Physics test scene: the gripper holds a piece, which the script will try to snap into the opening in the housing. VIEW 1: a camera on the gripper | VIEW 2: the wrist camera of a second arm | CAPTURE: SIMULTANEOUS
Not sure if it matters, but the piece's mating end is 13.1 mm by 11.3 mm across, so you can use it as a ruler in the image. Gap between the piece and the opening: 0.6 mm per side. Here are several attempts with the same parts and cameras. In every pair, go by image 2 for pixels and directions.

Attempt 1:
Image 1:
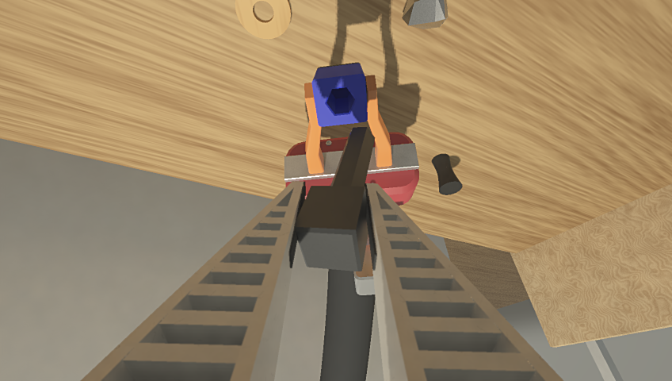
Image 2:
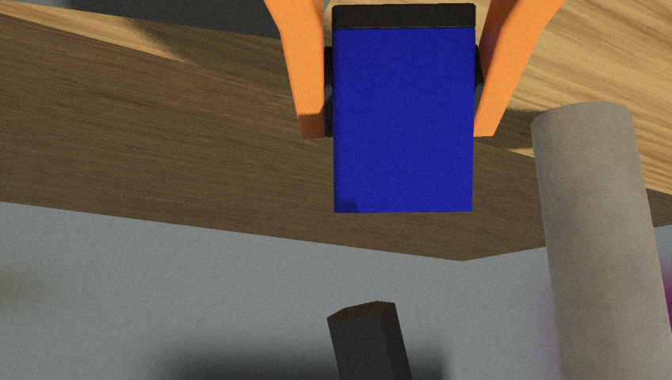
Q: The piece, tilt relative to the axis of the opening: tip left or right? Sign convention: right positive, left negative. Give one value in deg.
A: -13
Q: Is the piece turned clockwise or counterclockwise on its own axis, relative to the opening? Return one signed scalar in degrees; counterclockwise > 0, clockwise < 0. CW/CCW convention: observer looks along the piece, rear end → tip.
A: 1
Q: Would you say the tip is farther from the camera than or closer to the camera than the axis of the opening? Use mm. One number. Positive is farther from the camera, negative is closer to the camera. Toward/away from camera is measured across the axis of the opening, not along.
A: -13.8
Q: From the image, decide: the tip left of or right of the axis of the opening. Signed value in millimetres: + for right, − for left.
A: -7.2
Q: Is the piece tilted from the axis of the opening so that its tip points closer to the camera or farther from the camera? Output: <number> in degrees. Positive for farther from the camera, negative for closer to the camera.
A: 7
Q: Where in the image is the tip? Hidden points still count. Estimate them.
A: (360, 310)

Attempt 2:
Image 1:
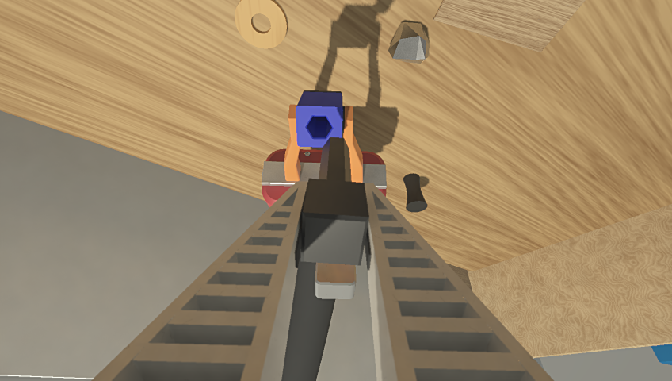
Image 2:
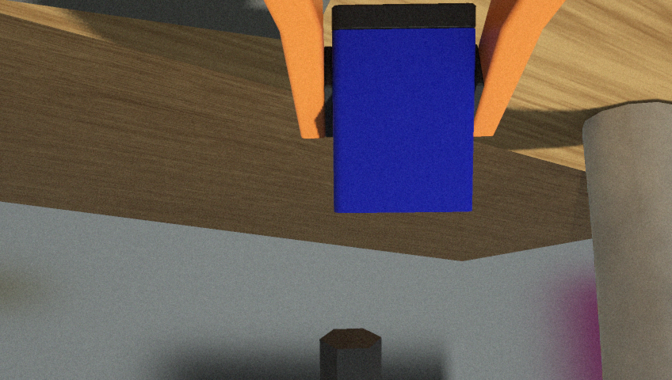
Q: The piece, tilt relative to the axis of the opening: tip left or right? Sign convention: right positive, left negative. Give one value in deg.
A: 0
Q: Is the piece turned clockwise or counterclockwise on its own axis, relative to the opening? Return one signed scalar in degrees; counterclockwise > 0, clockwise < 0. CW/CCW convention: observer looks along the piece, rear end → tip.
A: -3
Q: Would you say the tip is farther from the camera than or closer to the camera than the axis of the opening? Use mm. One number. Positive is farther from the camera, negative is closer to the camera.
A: -0.7
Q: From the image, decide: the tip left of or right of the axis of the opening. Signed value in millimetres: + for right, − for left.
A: -9.8
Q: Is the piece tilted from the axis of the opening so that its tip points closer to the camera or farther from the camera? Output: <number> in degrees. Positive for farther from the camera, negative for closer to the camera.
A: 0
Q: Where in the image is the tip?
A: (350, 338)

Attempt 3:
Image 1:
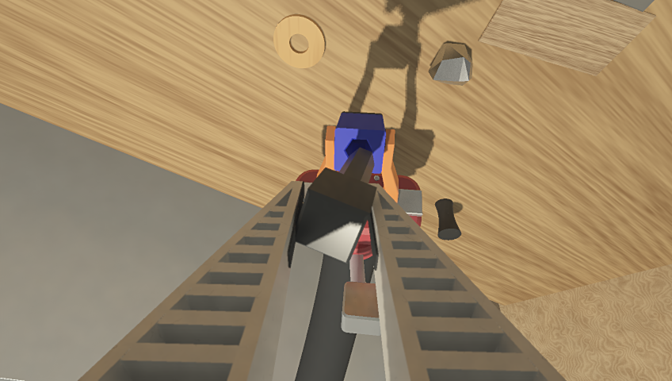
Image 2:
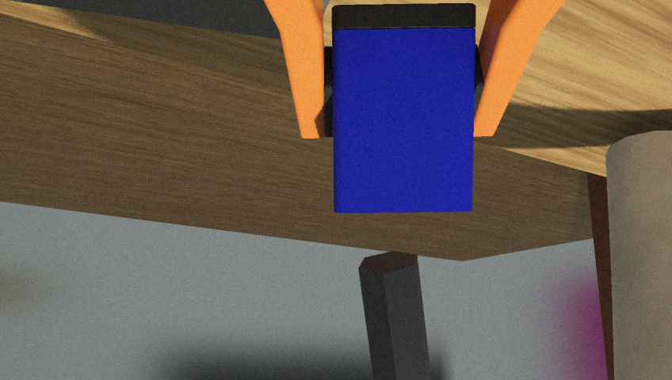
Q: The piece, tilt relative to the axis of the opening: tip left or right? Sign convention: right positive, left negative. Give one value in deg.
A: -7
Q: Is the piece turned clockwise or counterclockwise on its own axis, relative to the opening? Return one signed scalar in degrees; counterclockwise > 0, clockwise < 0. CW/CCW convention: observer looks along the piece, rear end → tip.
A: -16
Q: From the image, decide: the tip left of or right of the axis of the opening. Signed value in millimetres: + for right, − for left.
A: -1.9
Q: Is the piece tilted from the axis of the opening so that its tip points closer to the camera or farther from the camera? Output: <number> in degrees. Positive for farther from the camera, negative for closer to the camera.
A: -5
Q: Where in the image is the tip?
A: (388, 261)

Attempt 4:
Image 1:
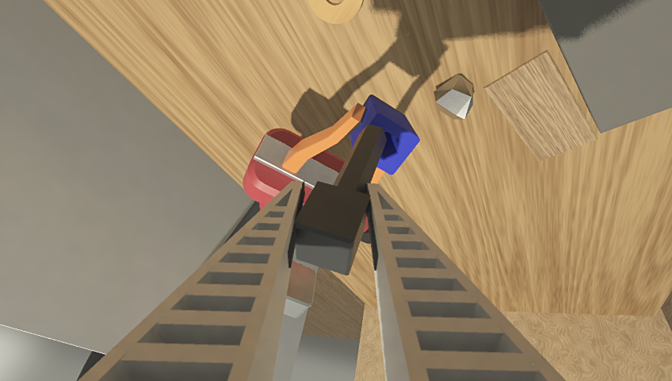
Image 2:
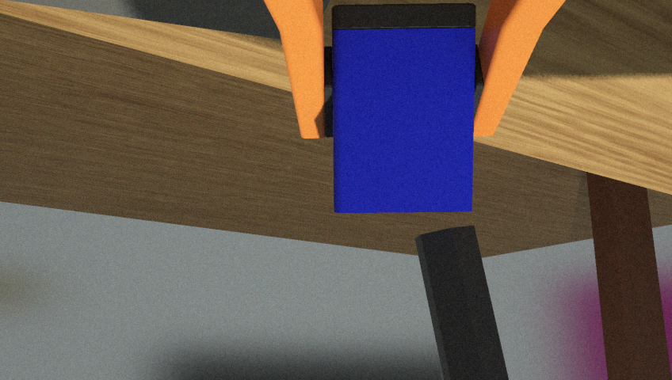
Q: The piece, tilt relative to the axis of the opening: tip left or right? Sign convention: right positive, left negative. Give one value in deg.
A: -12
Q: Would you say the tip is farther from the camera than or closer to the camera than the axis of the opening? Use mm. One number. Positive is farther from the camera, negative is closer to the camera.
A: 4.1
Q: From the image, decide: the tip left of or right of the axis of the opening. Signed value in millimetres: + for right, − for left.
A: 9.5
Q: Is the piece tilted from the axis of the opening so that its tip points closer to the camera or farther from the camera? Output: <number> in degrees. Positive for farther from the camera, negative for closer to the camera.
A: 17
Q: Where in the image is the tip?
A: (443, 232)
